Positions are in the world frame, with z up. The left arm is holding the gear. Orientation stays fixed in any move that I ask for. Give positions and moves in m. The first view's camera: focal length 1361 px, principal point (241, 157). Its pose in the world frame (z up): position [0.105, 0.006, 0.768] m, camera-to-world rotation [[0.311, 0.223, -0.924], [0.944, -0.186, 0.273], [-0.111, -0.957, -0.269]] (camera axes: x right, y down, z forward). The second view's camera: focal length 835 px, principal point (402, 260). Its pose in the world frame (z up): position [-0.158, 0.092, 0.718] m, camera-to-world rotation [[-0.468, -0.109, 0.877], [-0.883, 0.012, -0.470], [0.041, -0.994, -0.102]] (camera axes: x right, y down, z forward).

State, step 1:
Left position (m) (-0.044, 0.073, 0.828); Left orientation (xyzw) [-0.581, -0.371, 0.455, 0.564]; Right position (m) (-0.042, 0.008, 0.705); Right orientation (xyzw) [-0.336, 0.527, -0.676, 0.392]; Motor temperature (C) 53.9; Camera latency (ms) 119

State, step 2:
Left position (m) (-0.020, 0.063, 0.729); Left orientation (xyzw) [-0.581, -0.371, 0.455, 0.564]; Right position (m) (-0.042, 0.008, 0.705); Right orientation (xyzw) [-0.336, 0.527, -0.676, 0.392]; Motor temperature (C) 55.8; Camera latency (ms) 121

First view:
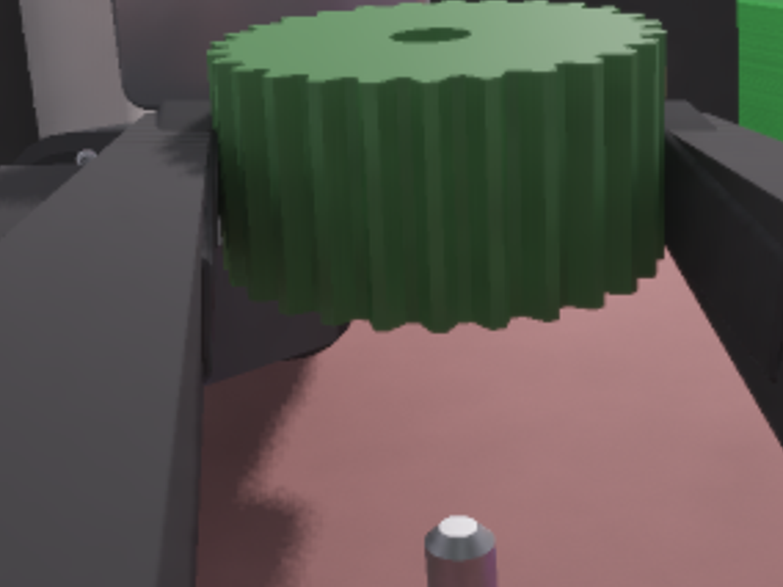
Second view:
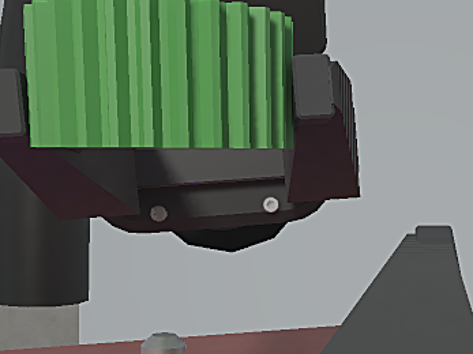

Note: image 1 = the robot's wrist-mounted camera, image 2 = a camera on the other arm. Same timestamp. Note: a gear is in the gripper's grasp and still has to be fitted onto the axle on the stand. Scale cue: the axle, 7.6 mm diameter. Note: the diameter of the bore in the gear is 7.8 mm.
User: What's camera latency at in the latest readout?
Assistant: 121 ms
